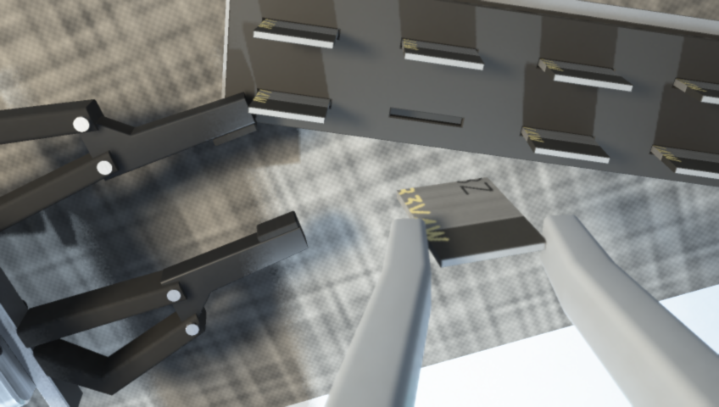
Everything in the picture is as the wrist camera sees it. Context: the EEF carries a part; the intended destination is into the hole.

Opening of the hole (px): [426, 117]
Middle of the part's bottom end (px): [442, 186]
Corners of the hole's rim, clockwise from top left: [391, 108], [463, 118], [461, 126], [389, 116]
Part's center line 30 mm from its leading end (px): [491, 249]
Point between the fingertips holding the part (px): [483, 241]
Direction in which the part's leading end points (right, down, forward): [-0.24, -0.47, 0.85]
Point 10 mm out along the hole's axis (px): [428, 126]
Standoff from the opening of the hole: 62.8 mm
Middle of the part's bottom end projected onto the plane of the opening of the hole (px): [427, 114]
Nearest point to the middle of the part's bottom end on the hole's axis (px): [441, 191]
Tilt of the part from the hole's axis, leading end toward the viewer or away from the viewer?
Toward
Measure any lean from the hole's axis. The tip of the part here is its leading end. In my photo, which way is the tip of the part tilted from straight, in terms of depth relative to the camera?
Toward the camera
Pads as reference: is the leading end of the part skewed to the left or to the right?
Left
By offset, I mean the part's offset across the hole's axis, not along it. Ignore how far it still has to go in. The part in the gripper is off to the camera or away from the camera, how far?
To the camera, 1.1 mm.
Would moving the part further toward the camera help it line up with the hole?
No
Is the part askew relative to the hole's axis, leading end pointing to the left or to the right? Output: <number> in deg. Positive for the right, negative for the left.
-14
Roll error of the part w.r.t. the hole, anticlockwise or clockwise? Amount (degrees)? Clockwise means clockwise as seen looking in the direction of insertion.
Anticlockwise, 10 degrees
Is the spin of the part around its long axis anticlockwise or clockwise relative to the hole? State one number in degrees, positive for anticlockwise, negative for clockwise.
10
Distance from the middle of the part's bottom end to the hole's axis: 1.2 mm
